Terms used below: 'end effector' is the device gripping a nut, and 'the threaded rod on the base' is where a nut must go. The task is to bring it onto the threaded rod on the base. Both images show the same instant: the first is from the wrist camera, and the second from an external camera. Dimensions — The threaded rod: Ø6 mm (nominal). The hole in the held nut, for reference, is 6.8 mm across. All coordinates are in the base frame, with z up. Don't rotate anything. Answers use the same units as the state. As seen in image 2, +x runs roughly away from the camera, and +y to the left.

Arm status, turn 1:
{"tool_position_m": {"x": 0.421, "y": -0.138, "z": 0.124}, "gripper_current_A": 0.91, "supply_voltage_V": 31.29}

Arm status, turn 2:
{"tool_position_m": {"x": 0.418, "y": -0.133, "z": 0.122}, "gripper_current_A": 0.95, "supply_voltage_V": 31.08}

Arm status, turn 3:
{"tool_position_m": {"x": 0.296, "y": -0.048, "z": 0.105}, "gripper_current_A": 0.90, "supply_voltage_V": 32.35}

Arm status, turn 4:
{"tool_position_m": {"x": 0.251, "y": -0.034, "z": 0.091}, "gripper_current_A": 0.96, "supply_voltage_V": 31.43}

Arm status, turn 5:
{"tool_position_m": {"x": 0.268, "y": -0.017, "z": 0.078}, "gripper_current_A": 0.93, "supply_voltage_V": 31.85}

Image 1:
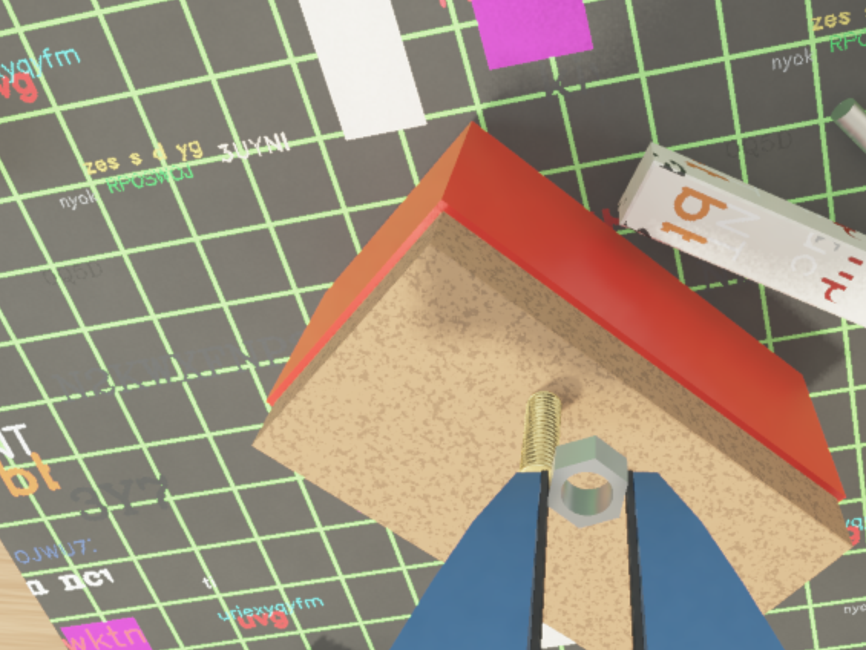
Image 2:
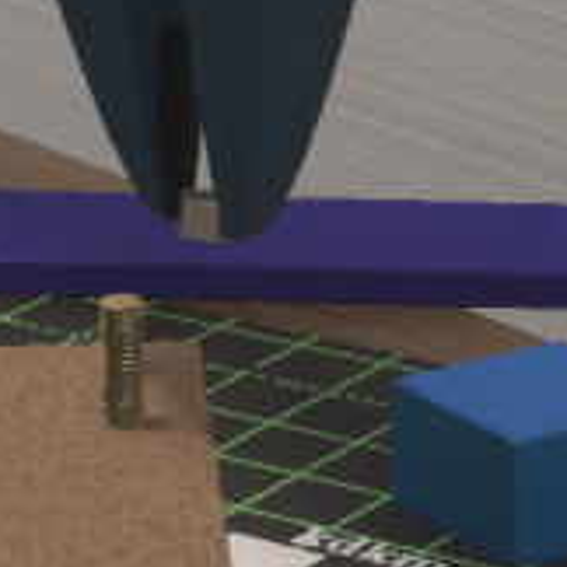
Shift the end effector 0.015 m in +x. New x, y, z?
{"x": 0.283, "y": -0.017, "z": 0.078}

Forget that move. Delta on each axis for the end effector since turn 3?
{"x": -0.028, "y": 0.031, "z": -0.027}
